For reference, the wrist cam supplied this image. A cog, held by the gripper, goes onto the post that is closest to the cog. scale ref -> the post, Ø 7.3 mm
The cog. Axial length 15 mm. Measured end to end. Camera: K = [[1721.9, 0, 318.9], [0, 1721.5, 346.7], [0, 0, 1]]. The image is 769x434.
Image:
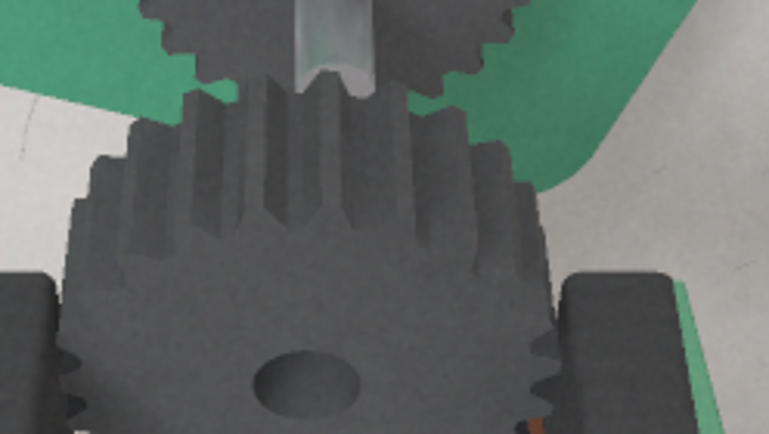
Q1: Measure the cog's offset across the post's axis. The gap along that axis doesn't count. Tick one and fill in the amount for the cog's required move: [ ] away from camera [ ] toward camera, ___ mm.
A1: Away from camera, 1 mm
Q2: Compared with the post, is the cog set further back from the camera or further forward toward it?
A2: Further forward
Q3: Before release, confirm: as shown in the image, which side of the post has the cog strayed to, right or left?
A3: Left
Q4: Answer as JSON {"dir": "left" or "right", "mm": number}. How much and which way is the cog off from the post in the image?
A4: {"dir": "left", "mm": 3}
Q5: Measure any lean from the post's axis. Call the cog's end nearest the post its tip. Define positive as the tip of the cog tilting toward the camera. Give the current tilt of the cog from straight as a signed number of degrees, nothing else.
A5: -3.0
